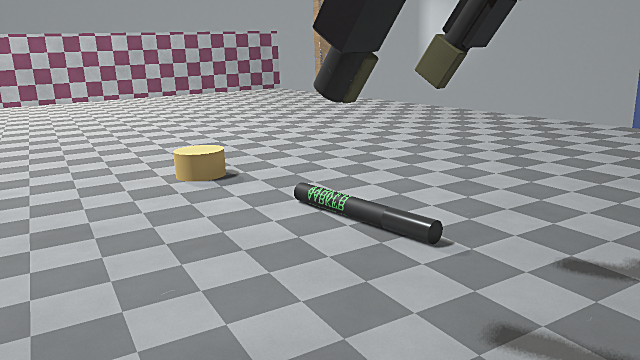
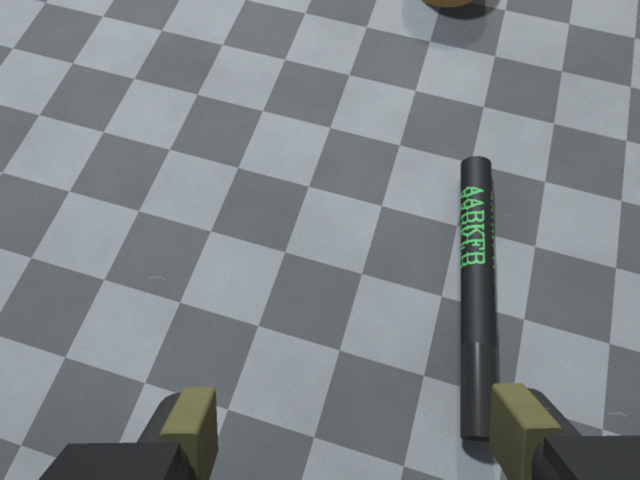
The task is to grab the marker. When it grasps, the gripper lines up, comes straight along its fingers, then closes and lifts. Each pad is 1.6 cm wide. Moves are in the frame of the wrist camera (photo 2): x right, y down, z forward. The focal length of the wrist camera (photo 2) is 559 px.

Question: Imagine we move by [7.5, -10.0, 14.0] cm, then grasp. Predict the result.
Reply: The fingers miss it, and close on air.
